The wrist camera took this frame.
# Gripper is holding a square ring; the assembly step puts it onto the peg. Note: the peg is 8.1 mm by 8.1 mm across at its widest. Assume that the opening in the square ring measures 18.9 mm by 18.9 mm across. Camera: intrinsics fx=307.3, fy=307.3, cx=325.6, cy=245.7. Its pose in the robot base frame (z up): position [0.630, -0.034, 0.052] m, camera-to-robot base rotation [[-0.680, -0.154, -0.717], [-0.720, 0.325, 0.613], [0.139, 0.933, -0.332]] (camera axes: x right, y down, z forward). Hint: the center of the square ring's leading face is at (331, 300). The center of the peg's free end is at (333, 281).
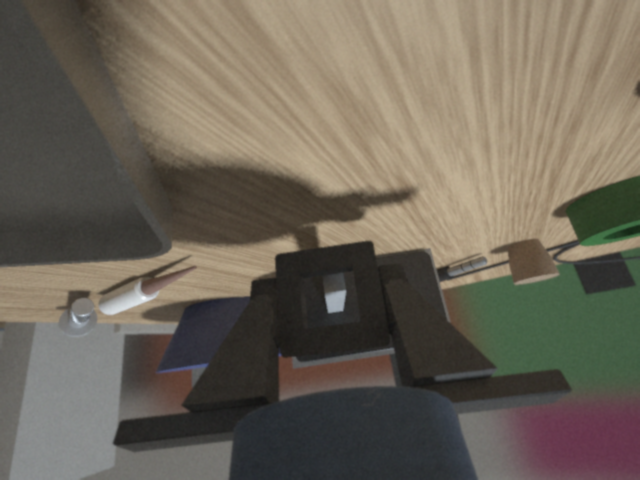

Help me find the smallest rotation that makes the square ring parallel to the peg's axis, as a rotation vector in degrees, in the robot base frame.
[0, 0, -6]
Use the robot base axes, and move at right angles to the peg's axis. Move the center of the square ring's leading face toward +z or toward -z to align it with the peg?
-z
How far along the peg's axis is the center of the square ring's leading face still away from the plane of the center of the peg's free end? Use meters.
Unclear from nearly end-on: probably 0.0000 to 0.0110 m. A look from the side would settle it.
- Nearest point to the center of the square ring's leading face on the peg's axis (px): (333, 279)
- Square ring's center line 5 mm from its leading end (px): (329, 298)
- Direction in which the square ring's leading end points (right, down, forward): [0.13, 0.31, 0.94]
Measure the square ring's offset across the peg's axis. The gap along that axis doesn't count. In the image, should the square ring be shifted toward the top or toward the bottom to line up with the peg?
Toward the top
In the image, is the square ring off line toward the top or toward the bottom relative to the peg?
Toward the bottom
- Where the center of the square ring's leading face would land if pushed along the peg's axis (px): (331, 301)
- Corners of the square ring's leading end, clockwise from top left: (280, 260), (372, 246), (389, 345), (286, 357)
